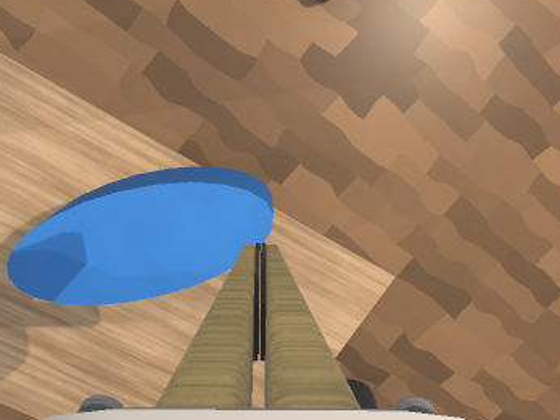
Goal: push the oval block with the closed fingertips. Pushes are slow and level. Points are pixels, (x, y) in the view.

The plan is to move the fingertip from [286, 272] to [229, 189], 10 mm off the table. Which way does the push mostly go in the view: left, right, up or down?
up

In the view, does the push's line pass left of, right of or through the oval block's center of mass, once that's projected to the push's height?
Right of it

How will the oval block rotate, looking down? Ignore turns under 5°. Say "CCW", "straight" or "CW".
CCW
